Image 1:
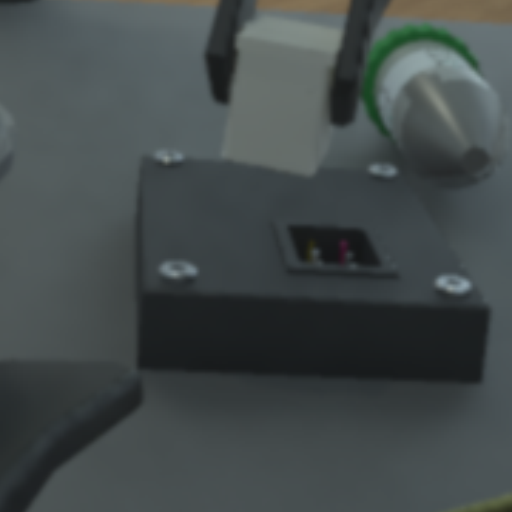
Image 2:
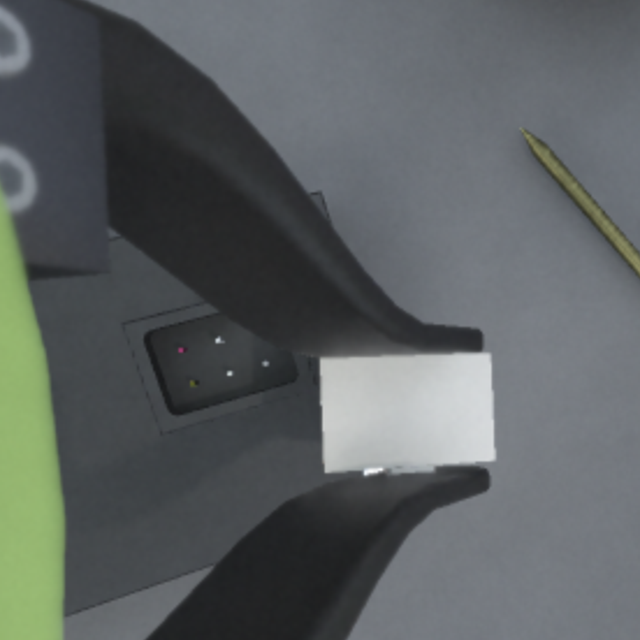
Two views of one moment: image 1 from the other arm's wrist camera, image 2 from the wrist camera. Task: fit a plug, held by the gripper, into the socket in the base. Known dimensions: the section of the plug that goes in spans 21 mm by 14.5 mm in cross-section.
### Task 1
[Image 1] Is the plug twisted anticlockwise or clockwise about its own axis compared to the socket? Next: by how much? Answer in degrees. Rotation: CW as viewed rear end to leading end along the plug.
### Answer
15.0° clockwise
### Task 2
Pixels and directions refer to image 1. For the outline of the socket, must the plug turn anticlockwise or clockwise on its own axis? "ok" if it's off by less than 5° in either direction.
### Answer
Anticlockwise
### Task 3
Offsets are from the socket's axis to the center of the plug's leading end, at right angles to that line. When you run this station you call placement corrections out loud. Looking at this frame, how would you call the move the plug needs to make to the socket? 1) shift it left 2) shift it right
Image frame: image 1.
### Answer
2
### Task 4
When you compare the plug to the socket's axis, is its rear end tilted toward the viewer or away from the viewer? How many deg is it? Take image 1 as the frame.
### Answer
0.4° away
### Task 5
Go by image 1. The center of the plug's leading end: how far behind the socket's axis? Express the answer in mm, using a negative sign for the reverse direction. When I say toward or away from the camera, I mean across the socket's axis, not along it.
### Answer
-25
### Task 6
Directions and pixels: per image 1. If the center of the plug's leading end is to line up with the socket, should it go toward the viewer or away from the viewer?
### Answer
Away
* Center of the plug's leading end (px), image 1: (277, 152)
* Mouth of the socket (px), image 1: (333, 244)
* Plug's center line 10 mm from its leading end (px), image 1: (287, 92)
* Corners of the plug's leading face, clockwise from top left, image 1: (245, 130), (329, 147), (312, 177), (219, 159)
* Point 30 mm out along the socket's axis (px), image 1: (351, 81)
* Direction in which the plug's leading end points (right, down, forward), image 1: [-0.17, 0.98, 0.12]
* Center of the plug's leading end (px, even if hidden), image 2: (397, 408)
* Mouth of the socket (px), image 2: (223, 357)
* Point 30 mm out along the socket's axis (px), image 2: (205, 363)
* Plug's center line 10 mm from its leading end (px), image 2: (403, 409)
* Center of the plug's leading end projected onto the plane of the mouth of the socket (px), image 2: (383, 398)
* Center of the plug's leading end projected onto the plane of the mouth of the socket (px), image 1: (263, 287)
